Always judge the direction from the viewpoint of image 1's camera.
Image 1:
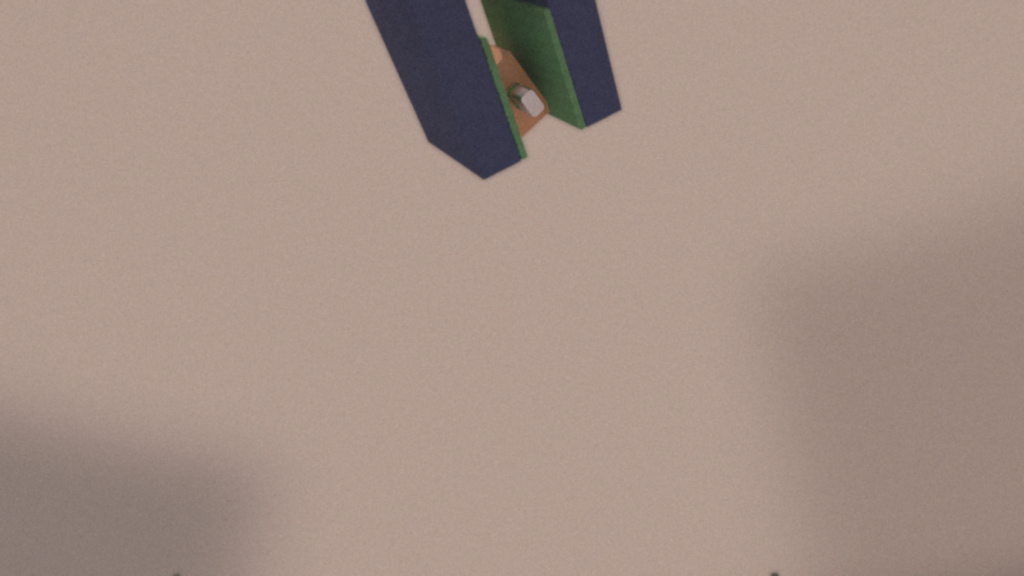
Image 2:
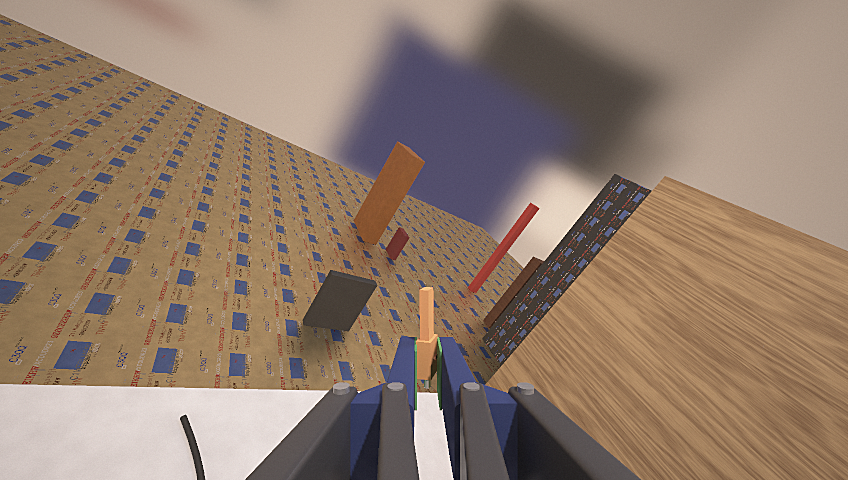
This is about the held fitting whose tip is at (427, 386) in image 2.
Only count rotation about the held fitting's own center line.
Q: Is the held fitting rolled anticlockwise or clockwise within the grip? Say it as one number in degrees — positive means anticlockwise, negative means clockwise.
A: 18
